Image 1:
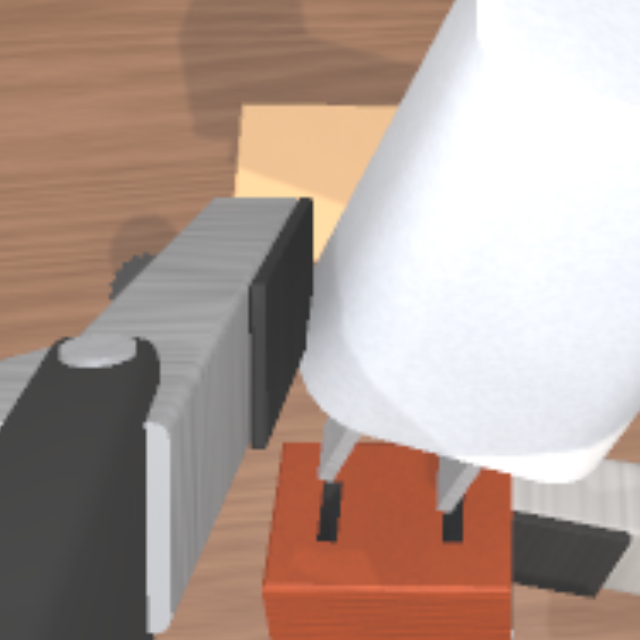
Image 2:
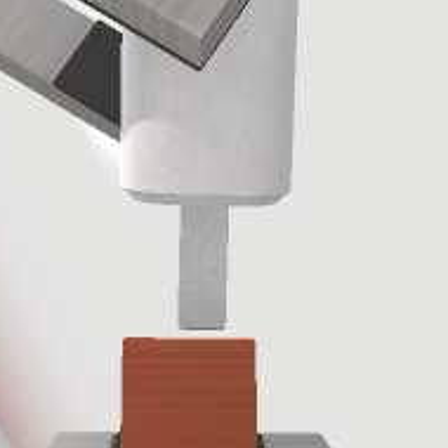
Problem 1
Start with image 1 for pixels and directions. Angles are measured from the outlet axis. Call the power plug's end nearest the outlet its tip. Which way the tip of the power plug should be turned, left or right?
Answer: It should be turned to the right.
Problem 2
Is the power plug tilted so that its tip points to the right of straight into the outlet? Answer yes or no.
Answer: no
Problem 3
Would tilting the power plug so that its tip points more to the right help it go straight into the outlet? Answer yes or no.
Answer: yes
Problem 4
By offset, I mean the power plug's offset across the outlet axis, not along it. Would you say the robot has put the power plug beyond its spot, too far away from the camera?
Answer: Yes
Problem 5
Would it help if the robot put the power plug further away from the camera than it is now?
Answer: No
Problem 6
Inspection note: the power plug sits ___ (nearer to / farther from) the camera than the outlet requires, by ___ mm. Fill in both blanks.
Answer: Farther from, 1.8 mm
